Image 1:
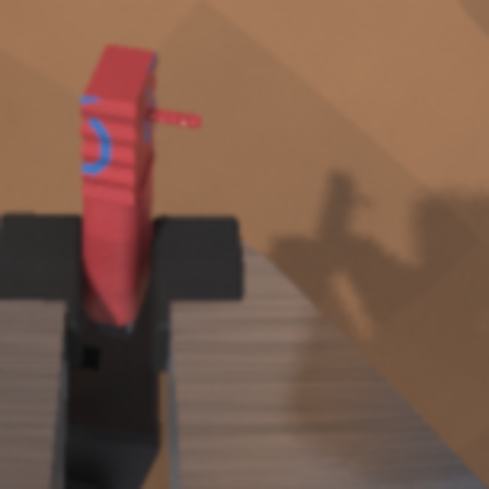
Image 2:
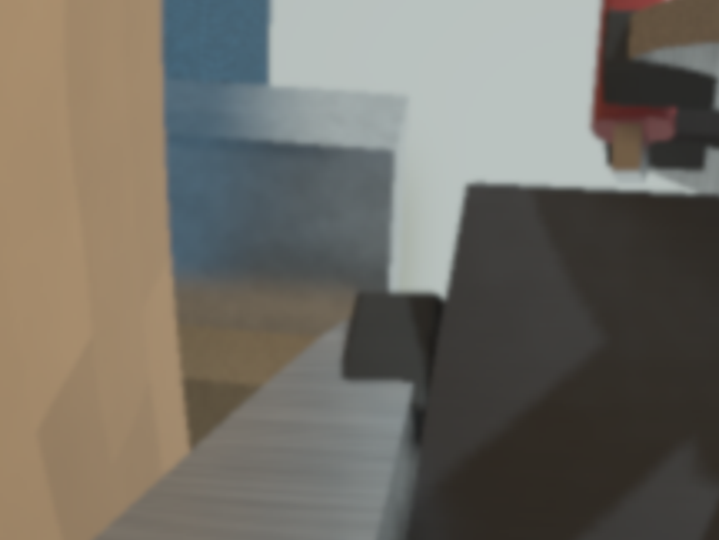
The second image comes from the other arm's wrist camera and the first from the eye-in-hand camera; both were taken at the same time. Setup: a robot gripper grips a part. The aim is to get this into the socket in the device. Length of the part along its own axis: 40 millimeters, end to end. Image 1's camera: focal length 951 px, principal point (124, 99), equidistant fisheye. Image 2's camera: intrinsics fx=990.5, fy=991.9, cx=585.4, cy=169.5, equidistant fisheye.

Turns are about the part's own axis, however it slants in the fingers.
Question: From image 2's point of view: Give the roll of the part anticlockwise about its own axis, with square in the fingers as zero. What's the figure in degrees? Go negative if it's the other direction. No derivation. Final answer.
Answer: 13.5
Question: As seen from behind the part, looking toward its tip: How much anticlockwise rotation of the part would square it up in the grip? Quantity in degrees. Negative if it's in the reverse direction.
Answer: 13.5
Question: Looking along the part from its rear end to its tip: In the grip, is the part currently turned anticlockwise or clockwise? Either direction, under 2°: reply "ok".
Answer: clockwise
